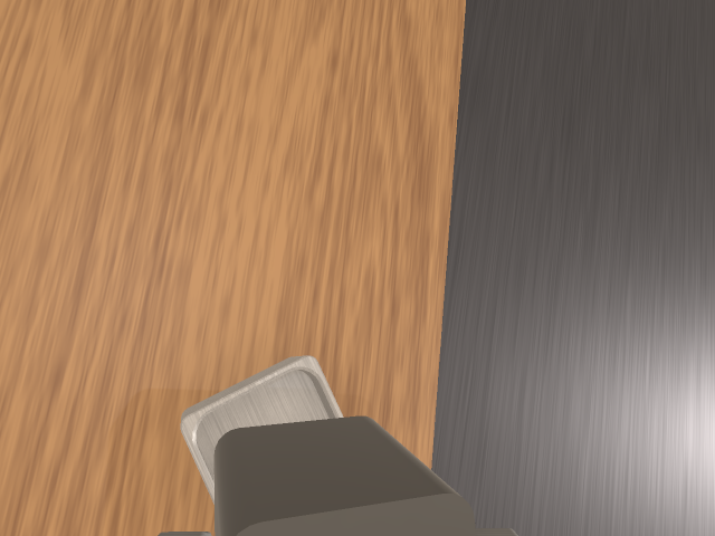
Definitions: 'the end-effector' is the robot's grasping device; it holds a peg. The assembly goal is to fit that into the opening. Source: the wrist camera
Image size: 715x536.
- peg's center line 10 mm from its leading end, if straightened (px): (314, 520)
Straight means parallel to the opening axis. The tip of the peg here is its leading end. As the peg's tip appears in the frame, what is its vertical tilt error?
Tip tilted up
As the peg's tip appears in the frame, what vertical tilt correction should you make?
Tip tilted down
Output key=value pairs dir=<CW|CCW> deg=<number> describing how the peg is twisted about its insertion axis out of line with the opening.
dir=CW deg=22.7
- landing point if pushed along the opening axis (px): (267, 463)
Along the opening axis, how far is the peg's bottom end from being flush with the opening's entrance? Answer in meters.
Unclear from nearly end-on: about 0.042 to 0.058 m. A look from the side would settle it.
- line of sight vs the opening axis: 13.5°
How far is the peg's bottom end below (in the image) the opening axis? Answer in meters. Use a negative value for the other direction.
+0.003
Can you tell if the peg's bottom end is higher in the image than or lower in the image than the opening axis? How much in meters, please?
0.003 m lower
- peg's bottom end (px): (302, 506)
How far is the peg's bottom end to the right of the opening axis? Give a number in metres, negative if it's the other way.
-0.003
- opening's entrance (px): (279, 452)
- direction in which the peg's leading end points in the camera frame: [-0.30, 0.00, 0.96]
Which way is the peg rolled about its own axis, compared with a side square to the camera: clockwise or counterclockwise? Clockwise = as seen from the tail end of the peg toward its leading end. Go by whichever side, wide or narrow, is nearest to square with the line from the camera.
clockwise
